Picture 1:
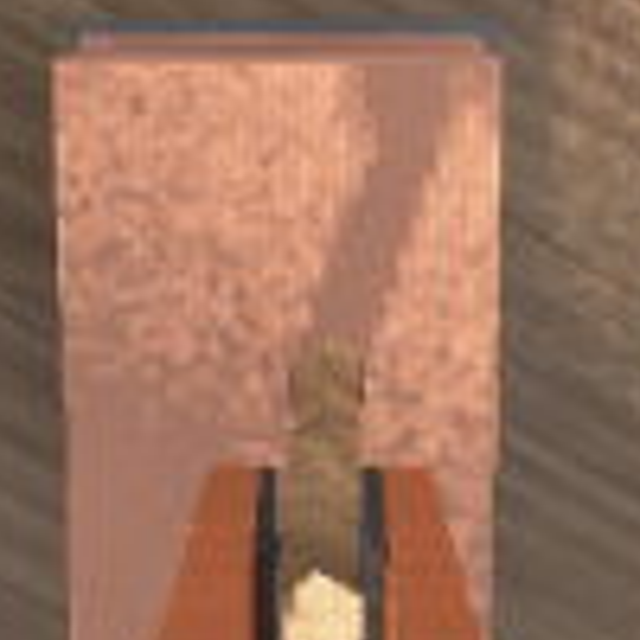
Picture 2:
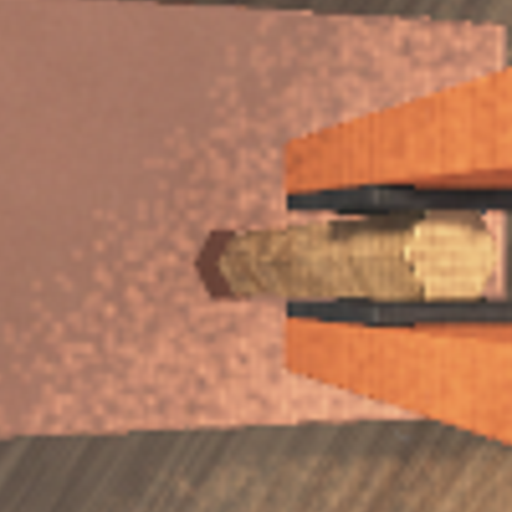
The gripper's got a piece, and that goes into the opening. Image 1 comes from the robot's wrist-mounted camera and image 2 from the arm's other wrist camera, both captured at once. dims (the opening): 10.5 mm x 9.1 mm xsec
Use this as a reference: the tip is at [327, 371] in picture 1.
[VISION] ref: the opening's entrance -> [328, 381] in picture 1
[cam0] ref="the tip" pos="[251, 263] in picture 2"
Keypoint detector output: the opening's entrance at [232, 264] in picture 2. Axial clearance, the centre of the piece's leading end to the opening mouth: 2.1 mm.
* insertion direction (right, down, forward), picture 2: [-0.38, 0.00, 0.92]

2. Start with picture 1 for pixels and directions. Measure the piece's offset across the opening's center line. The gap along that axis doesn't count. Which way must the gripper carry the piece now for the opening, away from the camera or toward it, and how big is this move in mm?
Away from the camera, 1.9 mm.

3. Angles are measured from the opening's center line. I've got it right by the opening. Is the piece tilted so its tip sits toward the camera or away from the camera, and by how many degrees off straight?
Tip toward the camera, 4°

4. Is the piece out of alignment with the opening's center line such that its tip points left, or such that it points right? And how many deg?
1 deg right

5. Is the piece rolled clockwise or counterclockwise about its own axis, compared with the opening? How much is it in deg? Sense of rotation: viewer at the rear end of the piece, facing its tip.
0 deg
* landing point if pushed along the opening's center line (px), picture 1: [327, 366]
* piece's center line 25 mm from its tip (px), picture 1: [325, 443]
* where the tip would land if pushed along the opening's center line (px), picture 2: [246, 263]
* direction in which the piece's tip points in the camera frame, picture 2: [-0.32, 0.02, 0.95]
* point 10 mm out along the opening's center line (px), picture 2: [256, 264]
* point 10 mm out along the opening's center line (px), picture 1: [328, 403]
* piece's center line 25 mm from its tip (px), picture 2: [308, 261]
